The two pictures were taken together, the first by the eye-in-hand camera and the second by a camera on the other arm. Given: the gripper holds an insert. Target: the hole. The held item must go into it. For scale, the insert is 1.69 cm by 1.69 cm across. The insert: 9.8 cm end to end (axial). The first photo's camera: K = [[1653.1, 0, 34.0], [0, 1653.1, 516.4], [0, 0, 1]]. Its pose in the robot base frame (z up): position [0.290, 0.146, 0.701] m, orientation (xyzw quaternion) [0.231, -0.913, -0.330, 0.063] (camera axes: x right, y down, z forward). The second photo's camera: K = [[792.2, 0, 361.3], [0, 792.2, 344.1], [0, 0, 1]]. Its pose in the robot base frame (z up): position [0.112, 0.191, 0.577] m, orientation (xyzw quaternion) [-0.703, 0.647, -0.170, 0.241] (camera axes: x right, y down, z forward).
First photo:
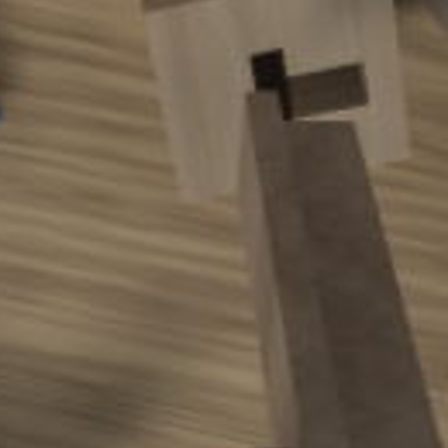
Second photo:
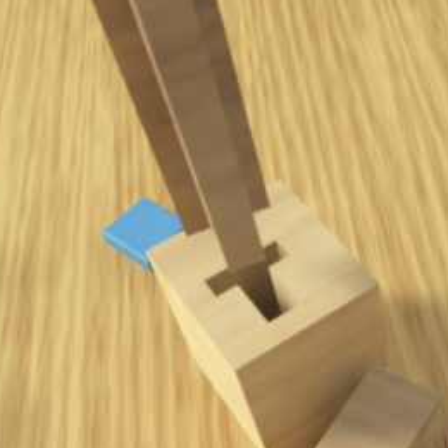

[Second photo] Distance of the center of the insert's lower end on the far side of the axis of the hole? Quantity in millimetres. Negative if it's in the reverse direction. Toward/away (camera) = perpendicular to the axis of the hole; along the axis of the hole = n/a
3.2
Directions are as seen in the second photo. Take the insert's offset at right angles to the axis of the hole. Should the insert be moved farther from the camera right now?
No
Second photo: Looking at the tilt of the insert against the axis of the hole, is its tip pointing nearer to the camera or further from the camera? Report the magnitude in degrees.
Further, 1°
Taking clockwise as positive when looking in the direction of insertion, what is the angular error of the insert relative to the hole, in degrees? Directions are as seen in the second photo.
13°
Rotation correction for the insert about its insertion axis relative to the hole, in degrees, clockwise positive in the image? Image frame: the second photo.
-13
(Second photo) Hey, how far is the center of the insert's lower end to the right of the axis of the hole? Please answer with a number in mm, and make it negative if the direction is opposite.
-2.2
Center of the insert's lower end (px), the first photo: (295, 141)
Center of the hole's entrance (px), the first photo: (311, 94)
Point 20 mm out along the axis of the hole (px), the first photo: (324, 152)
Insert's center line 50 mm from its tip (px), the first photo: (333, 321)
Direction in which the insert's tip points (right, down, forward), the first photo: [0.02, -0.64, 0.77]
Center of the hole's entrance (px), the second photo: (261, 286)
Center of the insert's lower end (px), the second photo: (234, 235)
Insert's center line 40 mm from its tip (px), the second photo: (176, 56)
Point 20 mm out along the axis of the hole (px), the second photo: (242, 216)
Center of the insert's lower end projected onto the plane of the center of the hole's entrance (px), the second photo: (247, 277)
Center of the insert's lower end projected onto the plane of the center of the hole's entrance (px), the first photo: (289, 105)
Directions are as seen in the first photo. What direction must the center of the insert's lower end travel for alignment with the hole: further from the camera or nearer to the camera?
Nearer
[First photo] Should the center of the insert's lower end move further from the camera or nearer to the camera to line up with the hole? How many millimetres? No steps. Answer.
Nearer, 1.0 mm
